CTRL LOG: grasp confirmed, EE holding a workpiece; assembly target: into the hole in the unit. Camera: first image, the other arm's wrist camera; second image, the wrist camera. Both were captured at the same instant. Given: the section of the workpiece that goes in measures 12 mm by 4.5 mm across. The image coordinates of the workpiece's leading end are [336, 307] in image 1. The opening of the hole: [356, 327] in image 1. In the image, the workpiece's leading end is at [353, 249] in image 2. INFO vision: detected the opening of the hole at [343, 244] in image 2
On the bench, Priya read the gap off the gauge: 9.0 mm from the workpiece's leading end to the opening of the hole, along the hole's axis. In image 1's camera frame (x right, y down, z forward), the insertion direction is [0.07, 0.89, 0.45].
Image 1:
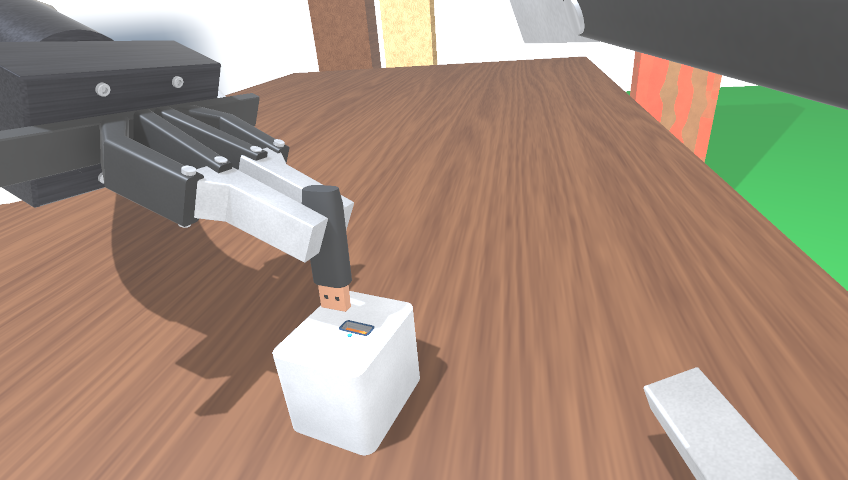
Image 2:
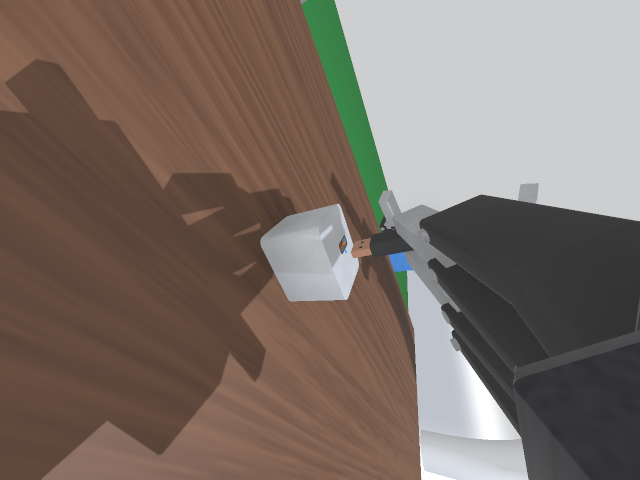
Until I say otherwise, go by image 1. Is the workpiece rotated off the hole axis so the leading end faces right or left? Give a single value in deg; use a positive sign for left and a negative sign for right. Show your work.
Leading end at [336, 307]
50 mm back along its center line: [320, 192]
If it were straight, that would be at [314, 195]
The difference has a component of 6.3 px right
At about 2.74 px/mm, that's 6.3 / 2.74 = 2.3 mm
Its rear end leans asin(2.3 / 50) = 3° that way, so its leading end points left
Final answer: 3
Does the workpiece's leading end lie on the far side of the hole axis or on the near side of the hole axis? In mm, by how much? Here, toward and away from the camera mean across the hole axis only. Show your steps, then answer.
Image 1: leading end at [336, 307], hole at [356, 327]
Image 2: leading end at [353, 249], hole at [343, 244]
Let g be the gap along the axis, d the offset away from image 1's camera, and s the offset to the right in image 1
s ≈ -6.8 mm
In image 1 it looks 10.0 mm out along the axis: 0.81 g + 0.59 d + 0.01 s = 10.0
In image 2 it looks 5.8 mm out along the axis: 0.93 g - 0.33 d + 0.16 s = 5.8
Solving: g = 9.1 mm, d = 4.6 mm
Final answer: far side, 4.6 mm
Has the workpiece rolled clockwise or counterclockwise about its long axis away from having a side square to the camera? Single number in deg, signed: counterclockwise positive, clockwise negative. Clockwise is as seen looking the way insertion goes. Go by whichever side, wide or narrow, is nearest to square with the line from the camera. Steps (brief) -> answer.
Across its leading end, its midline runs from [324, 304] to [348, 309]
Square to the camera, that would run from [321, 309] to [350, 304]
So it's rolled about 36° clockwise
Final answer: -36
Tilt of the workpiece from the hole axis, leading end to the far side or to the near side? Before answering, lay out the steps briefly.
Leading end at [336, 307]
50 mm back along its center line: [320, 192]
If it were straight, that would be at [314, 195]
The difference has a component of 2.7 px to the far side
At about 0.9 px/mm, that's 2.7 / 0.9 = 3.0 mm
Its rear end leans asin(3.0 / 50) = 3° that way, so its leading end points to the near side
Final answer: near side
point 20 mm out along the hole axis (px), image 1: [349, 287]
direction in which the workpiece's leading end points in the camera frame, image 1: [0.04, 0.92, 0.38]
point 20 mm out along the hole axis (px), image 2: [373, 239]
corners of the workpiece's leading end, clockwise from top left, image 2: [354, 241], [357, 247], [353, 258], [350, 252]
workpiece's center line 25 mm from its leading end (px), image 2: [396, 240]
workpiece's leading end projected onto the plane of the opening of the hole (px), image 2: [340, 251]
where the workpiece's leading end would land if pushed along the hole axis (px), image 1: [339, 324]
